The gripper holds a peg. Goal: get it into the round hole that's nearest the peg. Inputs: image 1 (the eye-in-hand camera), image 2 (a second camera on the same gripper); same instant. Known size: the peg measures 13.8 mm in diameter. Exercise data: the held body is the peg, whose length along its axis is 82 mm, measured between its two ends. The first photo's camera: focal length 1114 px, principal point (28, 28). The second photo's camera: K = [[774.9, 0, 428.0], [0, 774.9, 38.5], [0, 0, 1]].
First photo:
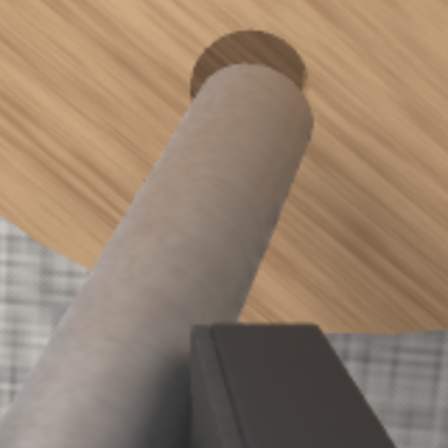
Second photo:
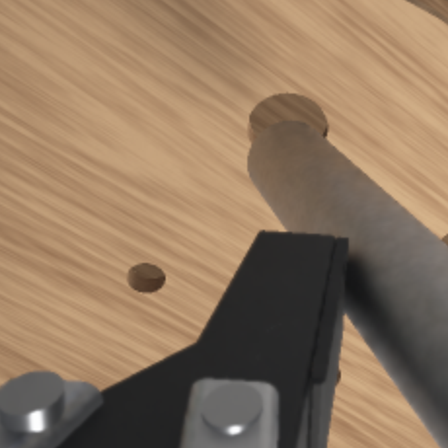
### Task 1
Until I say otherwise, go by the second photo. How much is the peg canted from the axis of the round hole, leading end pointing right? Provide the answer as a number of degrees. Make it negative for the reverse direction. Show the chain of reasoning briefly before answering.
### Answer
Leading end at (284, 156)
50 mm back along its center line: (399, 283)
If it were straight, that would be at (262, 387)
The difference has a component of 125.9 px right
At about 8.71 px/mm, that's 125.9 / 8.71 = 14.5 mm
Its rear end leans asin(14.5 / 50) = 17° that way, so its leading end points left
So: -17

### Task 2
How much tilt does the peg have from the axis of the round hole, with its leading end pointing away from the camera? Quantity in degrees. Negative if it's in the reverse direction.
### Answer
15

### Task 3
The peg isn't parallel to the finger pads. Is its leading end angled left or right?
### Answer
left
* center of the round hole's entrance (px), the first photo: (249, 86)
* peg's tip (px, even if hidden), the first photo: (256, 109)
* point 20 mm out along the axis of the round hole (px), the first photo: (264, 137)
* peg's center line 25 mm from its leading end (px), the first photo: (197, 230)
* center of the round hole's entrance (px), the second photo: (287, 128)
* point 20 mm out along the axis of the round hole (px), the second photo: (281, 190)
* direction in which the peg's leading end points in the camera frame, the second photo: [-0.43, -0.16, 0.89]
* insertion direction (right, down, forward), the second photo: [-0.12, -0.39, 0.91]
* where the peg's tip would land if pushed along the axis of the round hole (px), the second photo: (287, 128)
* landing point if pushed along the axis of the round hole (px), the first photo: (249, 86)
